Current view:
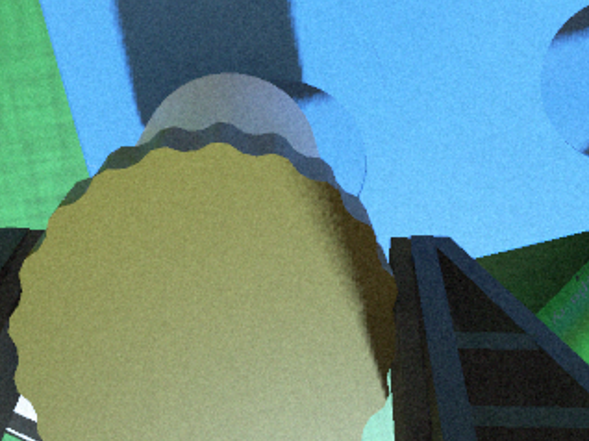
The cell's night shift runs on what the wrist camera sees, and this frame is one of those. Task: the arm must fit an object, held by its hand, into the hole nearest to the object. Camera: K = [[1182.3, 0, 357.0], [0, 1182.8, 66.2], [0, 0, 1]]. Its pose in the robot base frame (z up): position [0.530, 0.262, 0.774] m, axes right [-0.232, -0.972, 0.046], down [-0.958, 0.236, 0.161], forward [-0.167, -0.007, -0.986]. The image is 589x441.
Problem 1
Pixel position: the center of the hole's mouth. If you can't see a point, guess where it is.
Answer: x=281, y=164
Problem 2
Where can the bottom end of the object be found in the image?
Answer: x=229, y=159
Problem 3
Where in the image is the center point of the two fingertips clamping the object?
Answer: x=220, y=274
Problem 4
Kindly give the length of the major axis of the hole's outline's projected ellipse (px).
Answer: 171 px
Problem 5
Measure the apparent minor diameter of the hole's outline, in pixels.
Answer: 165 px
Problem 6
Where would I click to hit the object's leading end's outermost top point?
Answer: x=227, y=81
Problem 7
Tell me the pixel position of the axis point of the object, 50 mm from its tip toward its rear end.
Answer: x=218, y=251
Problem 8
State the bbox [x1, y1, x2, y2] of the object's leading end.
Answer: [149, 81, 308, 236]
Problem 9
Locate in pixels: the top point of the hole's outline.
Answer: x=280, y=79
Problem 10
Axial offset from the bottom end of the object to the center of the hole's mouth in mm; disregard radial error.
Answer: Can't tell exactly from nearly end-on: probably 0 to 19 mm. A side view would settle it.
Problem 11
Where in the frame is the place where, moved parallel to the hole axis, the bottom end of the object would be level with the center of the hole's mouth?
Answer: x=232, y=145
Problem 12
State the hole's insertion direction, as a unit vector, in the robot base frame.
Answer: [0.00, 0.00, -1.00]
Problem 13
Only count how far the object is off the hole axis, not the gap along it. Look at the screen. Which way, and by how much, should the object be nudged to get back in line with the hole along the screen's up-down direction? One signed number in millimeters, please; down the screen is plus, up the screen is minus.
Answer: +3 mm
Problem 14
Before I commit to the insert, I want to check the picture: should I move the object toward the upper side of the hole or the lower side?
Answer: Move it toward the lower side in the picture.
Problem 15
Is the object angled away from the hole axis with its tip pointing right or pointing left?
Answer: left
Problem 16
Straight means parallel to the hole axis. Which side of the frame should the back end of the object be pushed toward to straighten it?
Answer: Left
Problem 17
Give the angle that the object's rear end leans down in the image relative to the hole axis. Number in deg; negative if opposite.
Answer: -3
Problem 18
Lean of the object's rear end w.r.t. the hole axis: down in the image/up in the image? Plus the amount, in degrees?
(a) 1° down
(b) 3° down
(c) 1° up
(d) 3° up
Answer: d
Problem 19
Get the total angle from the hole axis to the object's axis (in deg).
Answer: 4°
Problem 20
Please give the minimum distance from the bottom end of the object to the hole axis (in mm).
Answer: 8 mm
